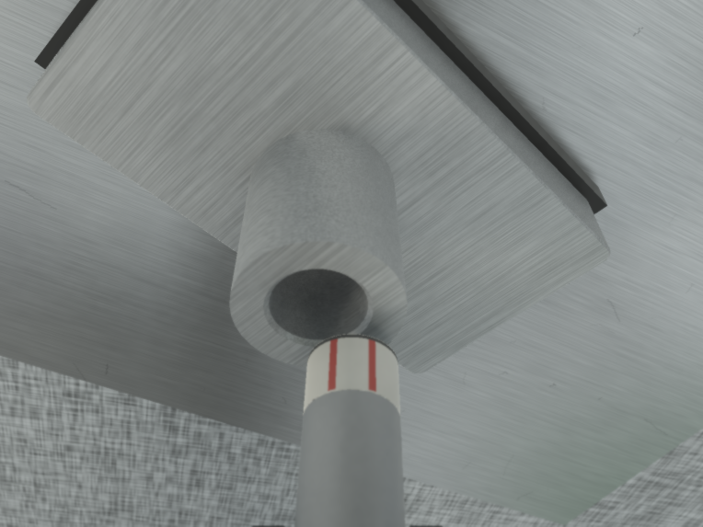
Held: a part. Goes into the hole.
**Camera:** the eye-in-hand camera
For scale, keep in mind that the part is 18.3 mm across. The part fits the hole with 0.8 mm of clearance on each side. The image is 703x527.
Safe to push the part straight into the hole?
No. Shift the part 6.9 mm to the left and 9.5 mm toward the viewer. Then slide it straight in.

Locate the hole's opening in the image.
(318, 309)

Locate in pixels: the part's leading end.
(352, 362)

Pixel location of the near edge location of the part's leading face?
(353, 332)

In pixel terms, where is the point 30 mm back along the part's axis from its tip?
(350, 500)

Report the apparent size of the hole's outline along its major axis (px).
100 px

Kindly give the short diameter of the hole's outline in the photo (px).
71 px

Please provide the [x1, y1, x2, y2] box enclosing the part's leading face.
[307, 332, 397, 390]

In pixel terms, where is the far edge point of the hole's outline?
(319, 343)

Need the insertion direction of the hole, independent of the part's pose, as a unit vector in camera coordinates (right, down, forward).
[0.00, -0.64, 0.76]

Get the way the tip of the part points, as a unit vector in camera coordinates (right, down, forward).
[0.03, -0.66, 0.75]

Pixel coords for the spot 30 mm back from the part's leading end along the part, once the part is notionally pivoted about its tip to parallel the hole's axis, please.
(355, 497)

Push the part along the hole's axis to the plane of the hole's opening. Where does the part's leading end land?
(352, 342)
